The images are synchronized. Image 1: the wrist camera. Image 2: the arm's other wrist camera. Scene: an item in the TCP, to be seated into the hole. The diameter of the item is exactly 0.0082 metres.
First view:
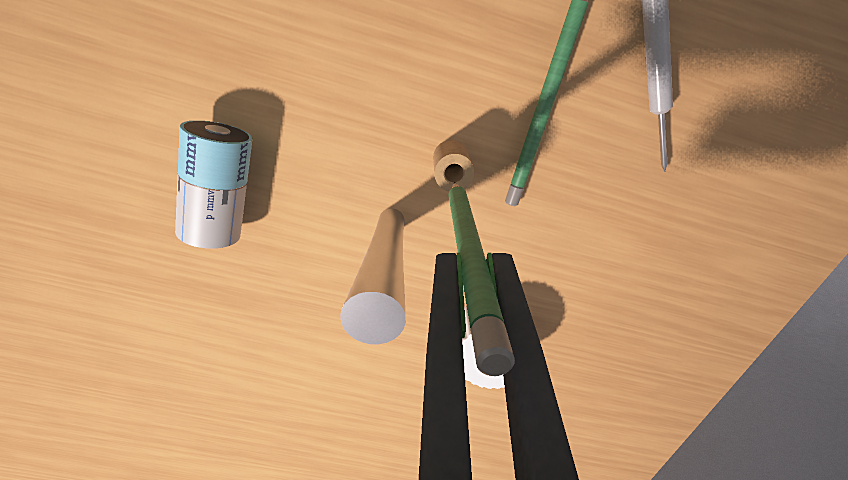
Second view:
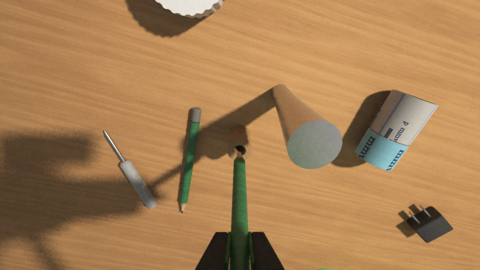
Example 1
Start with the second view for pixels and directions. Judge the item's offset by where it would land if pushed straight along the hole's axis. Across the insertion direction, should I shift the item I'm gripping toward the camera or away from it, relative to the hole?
I should shift it away from the camera.
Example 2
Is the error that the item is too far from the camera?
No
